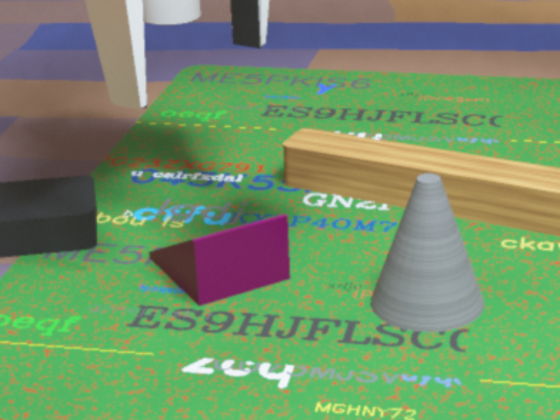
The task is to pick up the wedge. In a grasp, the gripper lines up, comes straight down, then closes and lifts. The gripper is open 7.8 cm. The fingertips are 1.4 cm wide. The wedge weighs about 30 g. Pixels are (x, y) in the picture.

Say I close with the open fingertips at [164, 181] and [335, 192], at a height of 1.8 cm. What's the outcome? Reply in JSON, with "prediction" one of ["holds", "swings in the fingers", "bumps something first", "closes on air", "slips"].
{"prediction": "closes on air"}
